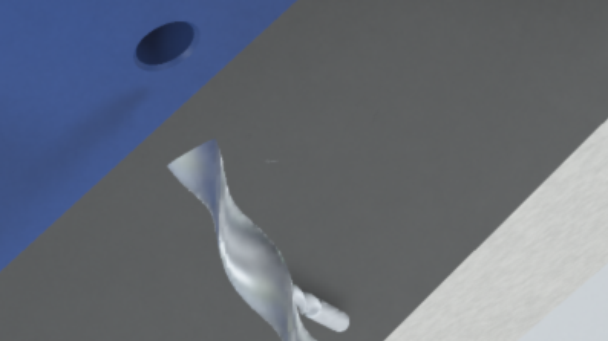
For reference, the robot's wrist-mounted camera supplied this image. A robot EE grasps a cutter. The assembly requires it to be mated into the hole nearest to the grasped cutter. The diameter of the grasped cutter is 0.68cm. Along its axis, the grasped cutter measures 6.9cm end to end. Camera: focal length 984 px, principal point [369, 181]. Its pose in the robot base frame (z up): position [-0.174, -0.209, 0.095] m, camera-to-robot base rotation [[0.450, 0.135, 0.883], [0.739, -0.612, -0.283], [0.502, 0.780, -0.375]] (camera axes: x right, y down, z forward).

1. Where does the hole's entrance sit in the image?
[167, 46]
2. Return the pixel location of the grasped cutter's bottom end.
[191, 152]
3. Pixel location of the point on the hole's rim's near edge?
[158, 30]
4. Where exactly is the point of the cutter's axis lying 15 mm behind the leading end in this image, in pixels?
[253, 262]
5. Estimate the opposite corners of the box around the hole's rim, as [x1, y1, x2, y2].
[138, 24, 196, 68]
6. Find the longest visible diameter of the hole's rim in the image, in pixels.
63
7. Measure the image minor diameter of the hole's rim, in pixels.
36
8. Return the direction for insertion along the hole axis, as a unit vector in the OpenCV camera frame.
[-0.50, -0.78, 0.37]
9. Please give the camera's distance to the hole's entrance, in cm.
11.6 cm
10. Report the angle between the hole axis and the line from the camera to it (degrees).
55
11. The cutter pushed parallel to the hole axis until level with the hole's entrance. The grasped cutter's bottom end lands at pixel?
[158, 94]
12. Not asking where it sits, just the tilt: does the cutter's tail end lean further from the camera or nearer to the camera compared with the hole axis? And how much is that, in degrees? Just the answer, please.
20 degrees further
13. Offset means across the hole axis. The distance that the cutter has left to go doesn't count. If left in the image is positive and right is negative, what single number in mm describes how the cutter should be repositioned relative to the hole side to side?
-4 mm
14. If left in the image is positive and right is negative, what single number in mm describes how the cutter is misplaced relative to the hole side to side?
+4 mm
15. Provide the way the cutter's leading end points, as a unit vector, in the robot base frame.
[-0.31, 0.16, -0.94]
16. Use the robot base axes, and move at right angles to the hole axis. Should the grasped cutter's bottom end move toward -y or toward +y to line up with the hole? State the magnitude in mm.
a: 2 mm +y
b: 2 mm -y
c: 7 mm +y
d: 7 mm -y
c
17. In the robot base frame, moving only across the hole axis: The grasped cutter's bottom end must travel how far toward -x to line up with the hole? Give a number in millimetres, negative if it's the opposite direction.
+6
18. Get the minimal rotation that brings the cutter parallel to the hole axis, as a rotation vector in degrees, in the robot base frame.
[-9, -18, 0]
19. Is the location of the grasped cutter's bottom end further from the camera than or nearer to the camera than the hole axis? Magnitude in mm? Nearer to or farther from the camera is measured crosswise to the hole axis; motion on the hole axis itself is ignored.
8 mm further
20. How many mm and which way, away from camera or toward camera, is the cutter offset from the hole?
8 mm away from the camera.
